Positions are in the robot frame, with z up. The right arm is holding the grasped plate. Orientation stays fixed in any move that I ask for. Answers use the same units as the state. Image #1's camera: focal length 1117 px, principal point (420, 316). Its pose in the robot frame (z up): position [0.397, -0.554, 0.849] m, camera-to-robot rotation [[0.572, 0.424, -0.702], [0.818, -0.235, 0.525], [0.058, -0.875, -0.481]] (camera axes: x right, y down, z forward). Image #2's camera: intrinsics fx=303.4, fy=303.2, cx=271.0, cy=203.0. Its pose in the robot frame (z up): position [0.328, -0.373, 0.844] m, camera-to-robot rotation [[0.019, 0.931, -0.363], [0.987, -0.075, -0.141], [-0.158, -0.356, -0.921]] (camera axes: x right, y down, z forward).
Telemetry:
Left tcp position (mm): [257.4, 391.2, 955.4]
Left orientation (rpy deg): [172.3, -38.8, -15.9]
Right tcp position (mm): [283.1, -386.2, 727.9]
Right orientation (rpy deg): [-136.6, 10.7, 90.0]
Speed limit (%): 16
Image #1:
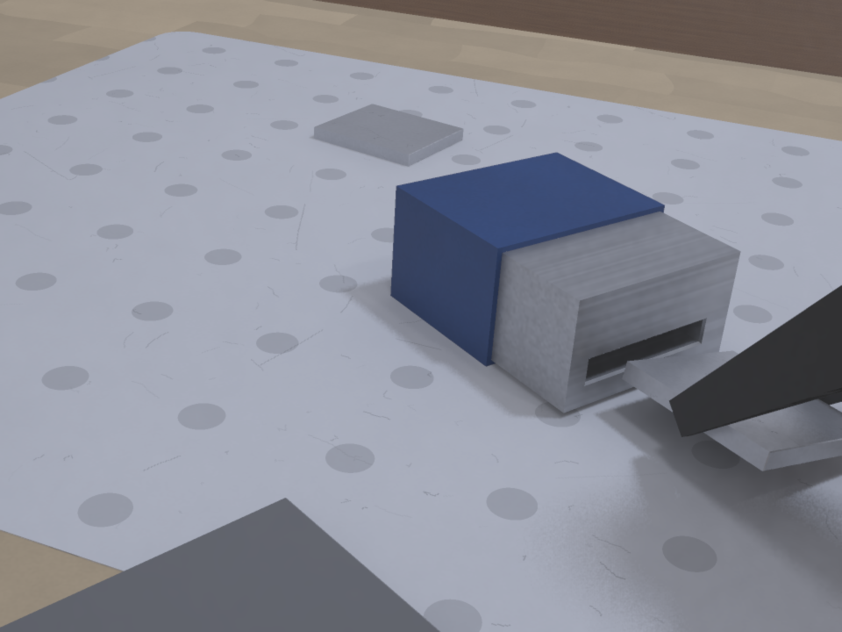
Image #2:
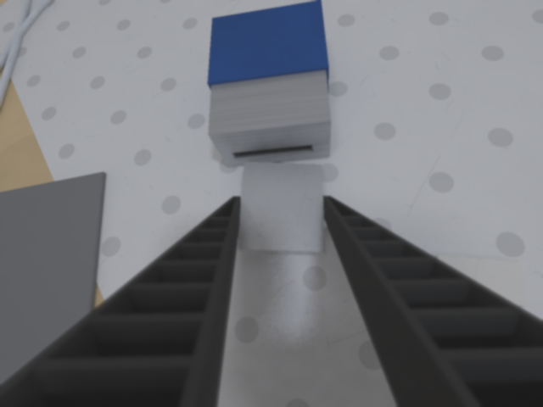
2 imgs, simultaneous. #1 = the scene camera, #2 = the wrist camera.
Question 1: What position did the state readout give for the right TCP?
[283.1, -386.2, 727.9]

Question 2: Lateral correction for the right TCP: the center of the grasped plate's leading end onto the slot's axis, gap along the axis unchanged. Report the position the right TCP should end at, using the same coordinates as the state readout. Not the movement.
[283.1, -390.2, 729.3]
